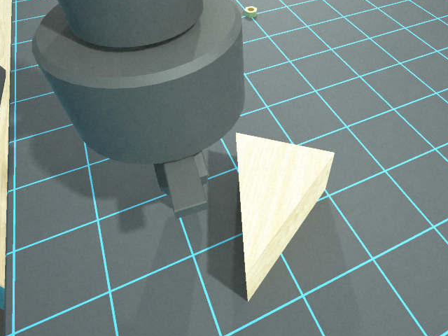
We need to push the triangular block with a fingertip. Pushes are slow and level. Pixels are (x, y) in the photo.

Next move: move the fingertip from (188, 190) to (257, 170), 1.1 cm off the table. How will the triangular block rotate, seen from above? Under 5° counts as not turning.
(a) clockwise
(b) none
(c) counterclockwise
a
